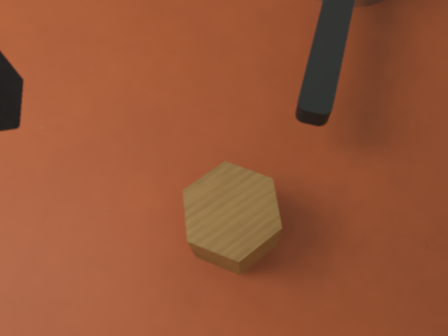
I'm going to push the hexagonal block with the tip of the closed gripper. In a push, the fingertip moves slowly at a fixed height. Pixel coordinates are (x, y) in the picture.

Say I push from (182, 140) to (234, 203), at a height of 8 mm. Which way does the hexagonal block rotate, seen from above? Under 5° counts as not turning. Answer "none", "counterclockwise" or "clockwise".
clockwise

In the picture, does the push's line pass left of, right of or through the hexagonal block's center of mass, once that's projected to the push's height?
Right of it

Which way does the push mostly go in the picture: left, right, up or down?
down
